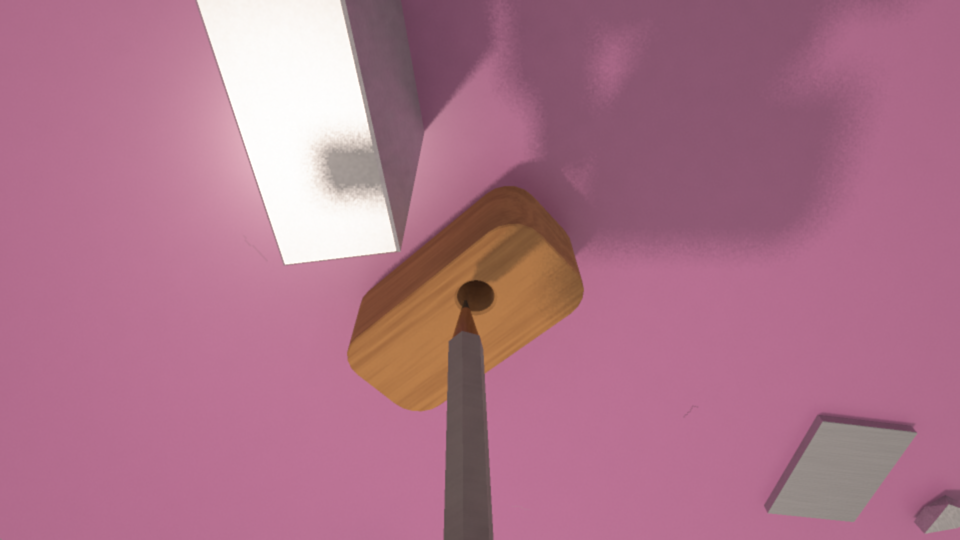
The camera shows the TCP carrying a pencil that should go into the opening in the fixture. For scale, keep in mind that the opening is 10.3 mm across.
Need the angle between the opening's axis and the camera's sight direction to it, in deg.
33°
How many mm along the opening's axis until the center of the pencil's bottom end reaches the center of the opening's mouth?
4 mm
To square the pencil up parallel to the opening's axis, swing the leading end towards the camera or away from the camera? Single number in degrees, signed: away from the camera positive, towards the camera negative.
0
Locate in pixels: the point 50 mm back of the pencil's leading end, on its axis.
(467, 441)
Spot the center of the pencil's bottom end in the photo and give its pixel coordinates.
(465, 301)
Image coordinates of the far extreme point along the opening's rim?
(475, 313)
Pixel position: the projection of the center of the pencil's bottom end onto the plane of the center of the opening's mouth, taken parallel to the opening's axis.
(465, 292)
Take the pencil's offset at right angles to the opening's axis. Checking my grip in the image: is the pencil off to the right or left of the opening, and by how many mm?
Left, 3 mm
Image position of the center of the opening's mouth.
(475, 297)
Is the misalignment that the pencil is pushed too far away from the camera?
No
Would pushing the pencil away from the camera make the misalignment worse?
No
